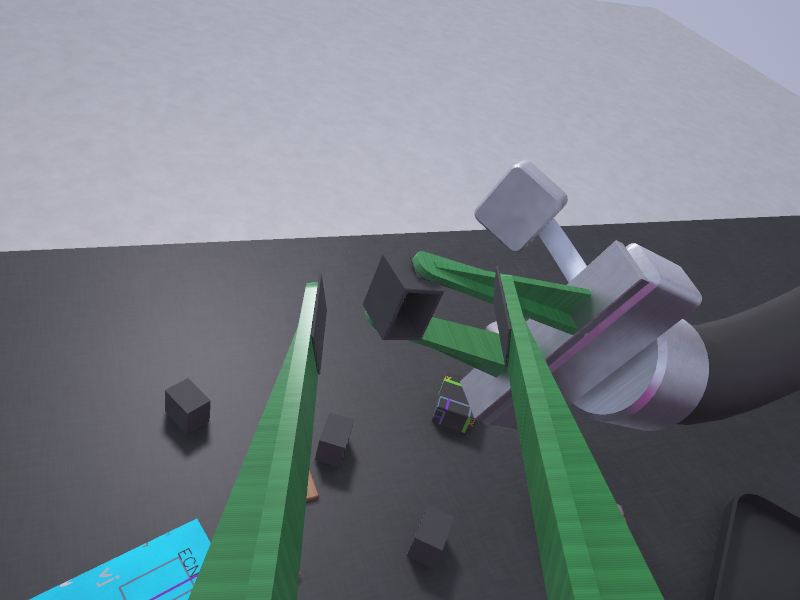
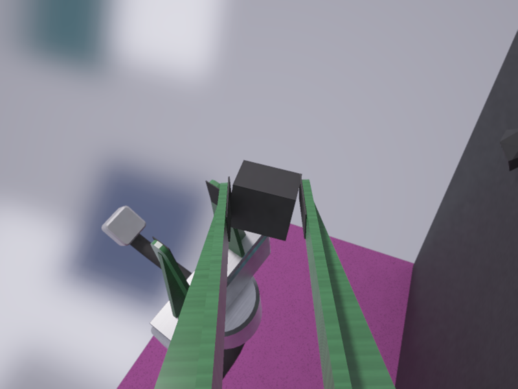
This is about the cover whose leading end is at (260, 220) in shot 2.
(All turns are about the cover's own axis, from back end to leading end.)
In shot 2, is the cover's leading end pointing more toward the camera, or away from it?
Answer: away
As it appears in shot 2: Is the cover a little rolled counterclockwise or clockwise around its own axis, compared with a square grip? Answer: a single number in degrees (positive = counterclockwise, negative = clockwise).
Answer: -13
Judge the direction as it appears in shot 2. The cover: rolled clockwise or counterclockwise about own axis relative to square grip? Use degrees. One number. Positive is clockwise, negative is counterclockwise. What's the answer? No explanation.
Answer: +13
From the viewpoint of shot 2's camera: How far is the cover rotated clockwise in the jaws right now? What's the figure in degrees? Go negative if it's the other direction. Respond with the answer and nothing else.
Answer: +13
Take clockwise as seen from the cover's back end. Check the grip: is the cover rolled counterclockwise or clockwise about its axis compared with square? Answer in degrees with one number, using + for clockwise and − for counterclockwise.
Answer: +13
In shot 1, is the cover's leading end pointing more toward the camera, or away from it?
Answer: toward
